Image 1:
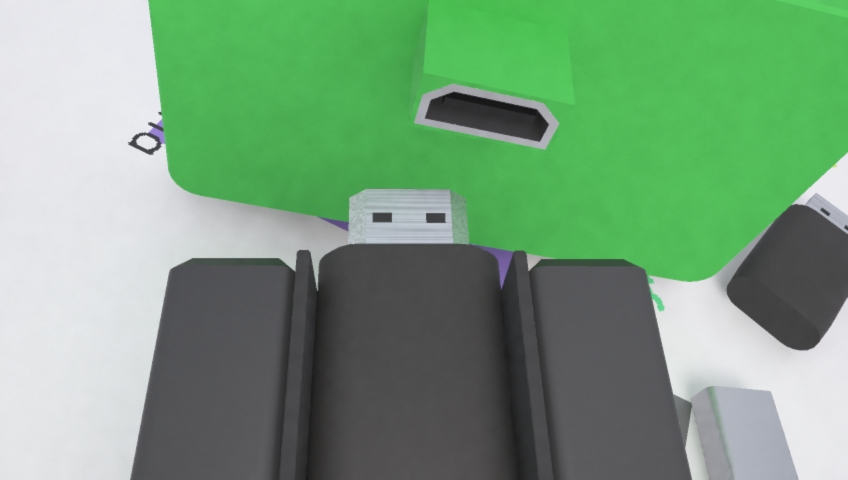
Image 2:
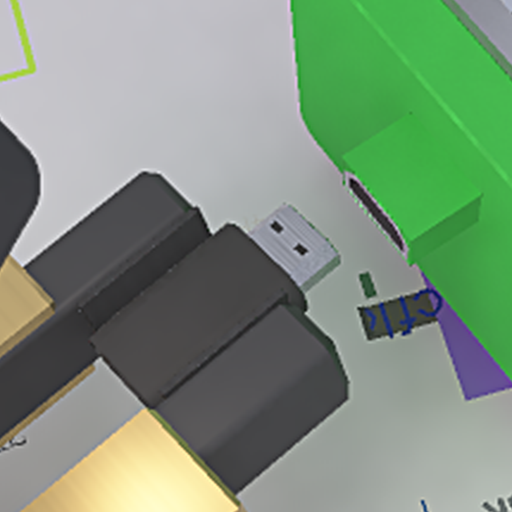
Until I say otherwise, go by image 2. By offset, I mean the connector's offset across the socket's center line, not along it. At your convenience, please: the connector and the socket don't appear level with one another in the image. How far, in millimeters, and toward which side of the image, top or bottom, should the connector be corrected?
Toward the bottom, 3.2 mm

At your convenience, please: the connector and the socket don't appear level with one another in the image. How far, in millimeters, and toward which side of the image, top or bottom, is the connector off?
Toward the top, 3.2 mm

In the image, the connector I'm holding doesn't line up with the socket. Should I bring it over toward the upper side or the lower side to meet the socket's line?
lower

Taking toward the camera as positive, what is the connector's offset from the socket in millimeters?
-11.3 mm

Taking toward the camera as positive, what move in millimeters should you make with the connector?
11.3 mm

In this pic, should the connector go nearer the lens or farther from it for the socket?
Nearer

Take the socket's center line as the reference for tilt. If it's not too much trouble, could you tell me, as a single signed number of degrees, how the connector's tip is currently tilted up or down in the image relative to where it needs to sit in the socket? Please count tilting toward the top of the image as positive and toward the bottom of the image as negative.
+6.4°

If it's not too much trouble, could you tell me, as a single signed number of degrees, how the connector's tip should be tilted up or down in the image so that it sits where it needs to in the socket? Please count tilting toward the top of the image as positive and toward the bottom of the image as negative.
-6.4°
